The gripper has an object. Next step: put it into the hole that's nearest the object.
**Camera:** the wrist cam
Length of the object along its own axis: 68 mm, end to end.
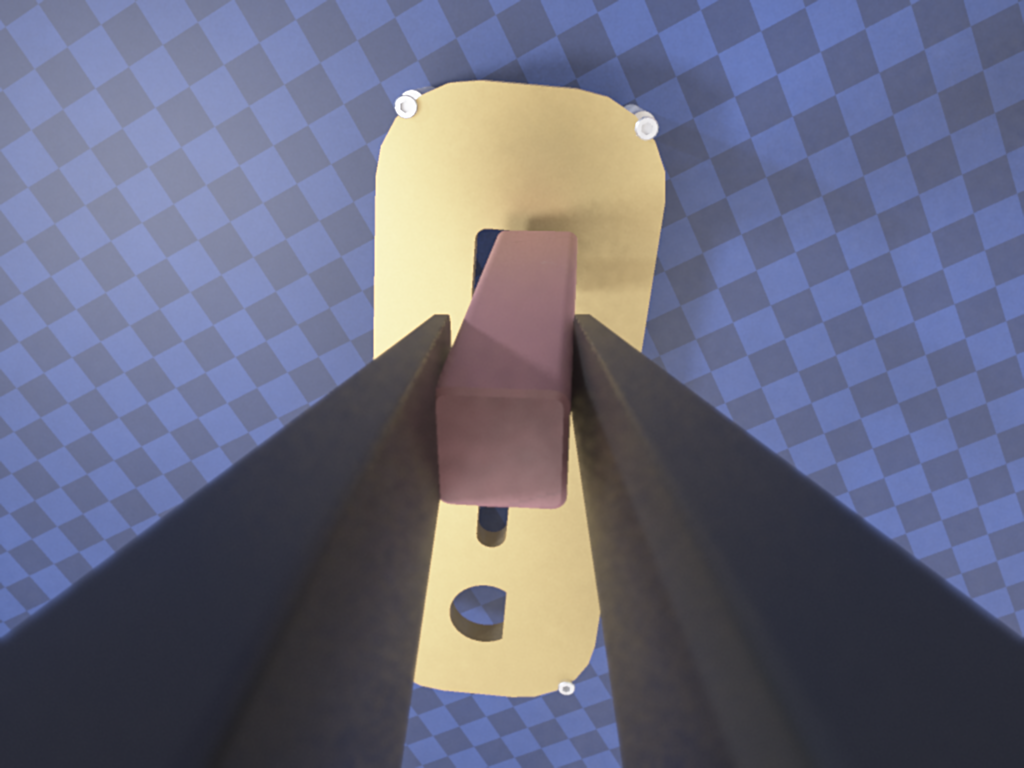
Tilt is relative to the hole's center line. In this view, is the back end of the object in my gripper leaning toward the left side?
Yes
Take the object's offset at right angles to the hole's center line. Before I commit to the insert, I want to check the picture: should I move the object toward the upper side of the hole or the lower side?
Move it toward the lower side in the picture.
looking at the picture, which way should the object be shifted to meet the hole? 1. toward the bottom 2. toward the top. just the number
1
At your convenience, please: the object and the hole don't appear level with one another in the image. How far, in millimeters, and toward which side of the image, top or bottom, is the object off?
Toward the top, 2.5 mm
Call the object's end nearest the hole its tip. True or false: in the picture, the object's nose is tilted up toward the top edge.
True
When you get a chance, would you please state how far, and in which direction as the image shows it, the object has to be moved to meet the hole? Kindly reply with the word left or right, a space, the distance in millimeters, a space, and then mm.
left 4.7 mm
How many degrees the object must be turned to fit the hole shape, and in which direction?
5° clockwise
